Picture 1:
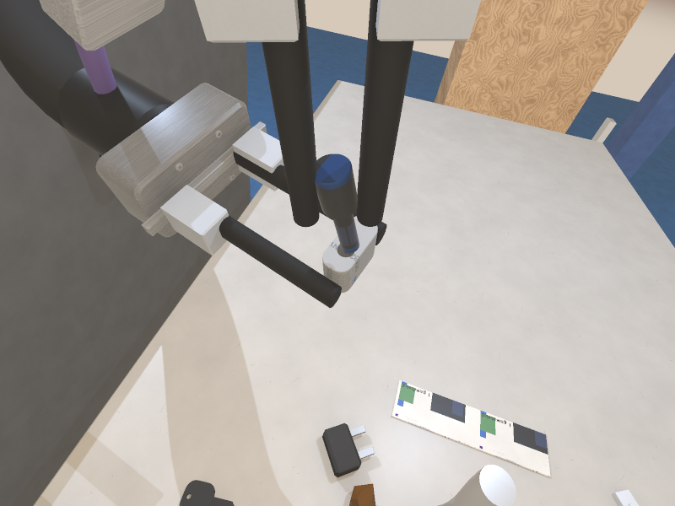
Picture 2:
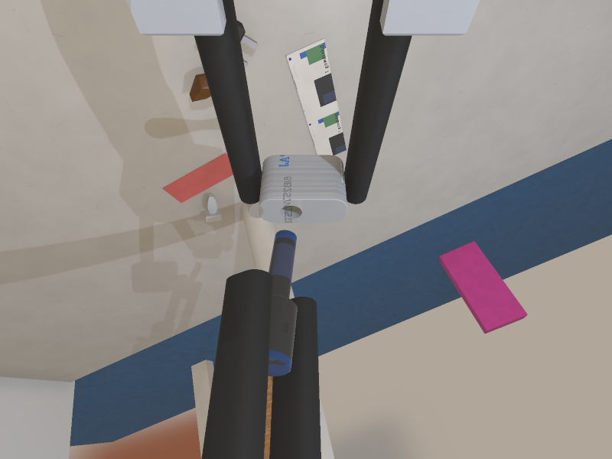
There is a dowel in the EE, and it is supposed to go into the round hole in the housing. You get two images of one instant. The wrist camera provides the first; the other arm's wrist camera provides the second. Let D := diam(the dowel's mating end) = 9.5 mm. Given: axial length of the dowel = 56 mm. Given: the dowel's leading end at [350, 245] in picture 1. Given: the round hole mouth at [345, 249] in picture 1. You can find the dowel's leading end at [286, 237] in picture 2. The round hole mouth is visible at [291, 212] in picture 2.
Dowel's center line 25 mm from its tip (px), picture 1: [342, 216]
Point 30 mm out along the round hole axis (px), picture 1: [347, 216]
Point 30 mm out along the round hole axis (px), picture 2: [289, 273]
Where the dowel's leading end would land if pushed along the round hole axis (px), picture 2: [286, 217]
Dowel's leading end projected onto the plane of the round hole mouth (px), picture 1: [349, 255]
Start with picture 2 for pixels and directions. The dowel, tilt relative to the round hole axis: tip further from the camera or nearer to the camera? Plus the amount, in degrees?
8° further
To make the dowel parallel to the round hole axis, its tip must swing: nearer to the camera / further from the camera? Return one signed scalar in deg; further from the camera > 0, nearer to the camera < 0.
-8
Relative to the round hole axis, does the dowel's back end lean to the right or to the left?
Left
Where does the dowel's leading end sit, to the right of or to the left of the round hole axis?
Left
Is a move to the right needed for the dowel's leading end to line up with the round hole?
Yes
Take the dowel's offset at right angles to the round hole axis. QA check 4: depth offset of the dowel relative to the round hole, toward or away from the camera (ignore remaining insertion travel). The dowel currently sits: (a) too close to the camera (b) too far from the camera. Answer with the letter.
b
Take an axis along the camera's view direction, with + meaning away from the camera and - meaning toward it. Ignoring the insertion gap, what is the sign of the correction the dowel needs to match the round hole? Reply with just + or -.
-
